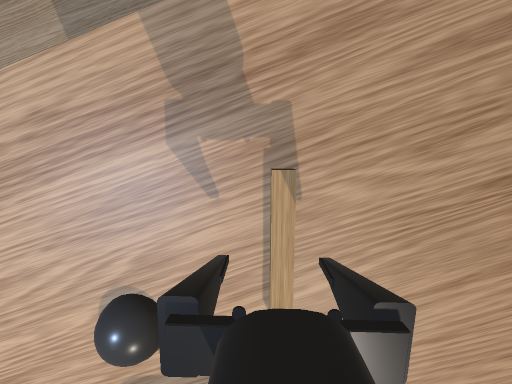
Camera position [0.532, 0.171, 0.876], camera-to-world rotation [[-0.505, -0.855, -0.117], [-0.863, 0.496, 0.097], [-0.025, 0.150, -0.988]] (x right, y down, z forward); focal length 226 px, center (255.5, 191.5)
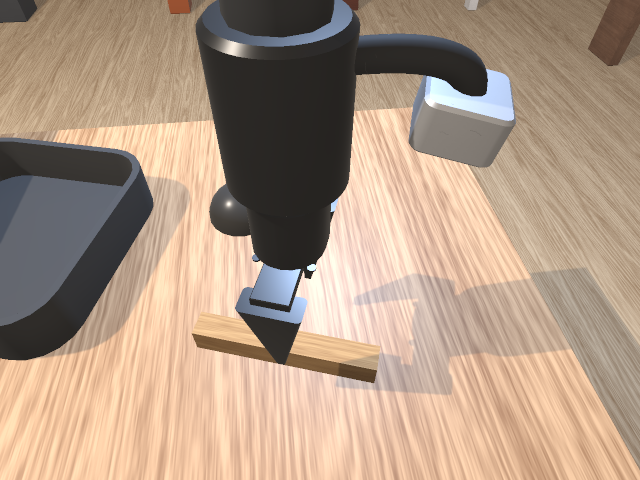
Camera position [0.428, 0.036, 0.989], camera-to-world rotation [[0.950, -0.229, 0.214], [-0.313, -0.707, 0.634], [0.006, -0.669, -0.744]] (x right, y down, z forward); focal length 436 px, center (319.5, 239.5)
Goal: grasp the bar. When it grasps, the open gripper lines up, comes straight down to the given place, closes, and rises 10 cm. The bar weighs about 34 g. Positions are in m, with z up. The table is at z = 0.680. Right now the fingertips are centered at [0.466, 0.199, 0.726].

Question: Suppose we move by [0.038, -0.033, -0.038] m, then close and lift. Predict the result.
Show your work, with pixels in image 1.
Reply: Open fingertips: [245, 182] and [320, 184]
Their height above the table: 0.007 m
Way in: clear.
The fingers overlap it by 0.014 m from their tips.
Width at the pads: 0.018 m
Once gripped, the pads press on it head-on.
Weight: about 34 g
Center of mass: [281, 249], 0.057 m horizontally from the middle of where it's gripped
The pads can hold that.
Answer: It's held firmly, and lifts cleanly.
